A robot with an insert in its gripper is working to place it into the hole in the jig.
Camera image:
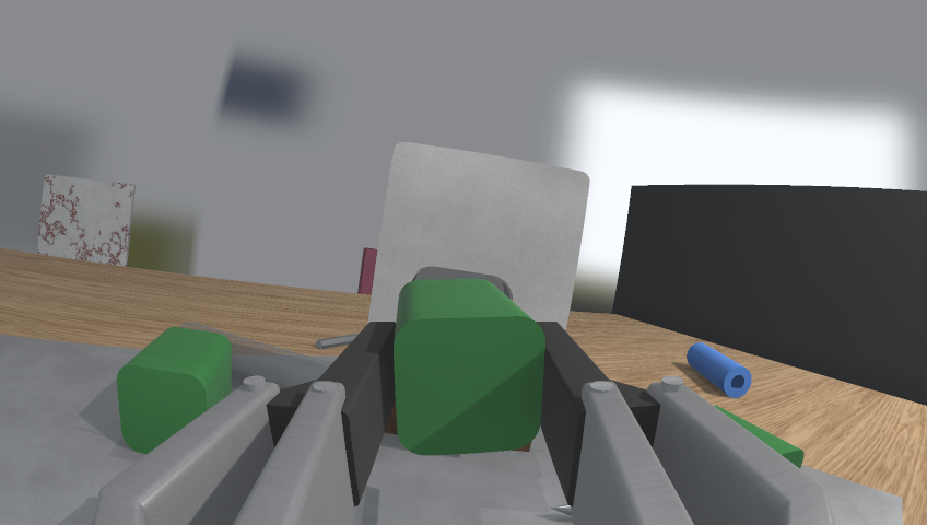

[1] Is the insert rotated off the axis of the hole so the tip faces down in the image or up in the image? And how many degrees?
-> 4° up
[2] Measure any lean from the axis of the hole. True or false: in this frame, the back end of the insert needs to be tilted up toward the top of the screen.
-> True
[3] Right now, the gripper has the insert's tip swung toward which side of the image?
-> Left
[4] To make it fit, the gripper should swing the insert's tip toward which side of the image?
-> Right
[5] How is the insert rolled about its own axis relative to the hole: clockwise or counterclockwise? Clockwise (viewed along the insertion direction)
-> Counterclockwise
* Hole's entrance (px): [455, 323]
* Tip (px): [449, 328]
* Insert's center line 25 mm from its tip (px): [456, 348]
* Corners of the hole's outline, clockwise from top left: [412, 265], [514, 280], [497, 377], [398, 363]
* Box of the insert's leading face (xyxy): [398, 278, 498, 375]
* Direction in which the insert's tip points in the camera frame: [-0.13, -0.12, 0.99]
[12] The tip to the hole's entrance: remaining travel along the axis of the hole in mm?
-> Unclear from nearly end-on: probably 1 to 19 mm. A side view would help.
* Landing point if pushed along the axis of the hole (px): [449, 323]
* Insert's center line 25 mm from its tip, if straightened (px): [447, 344]
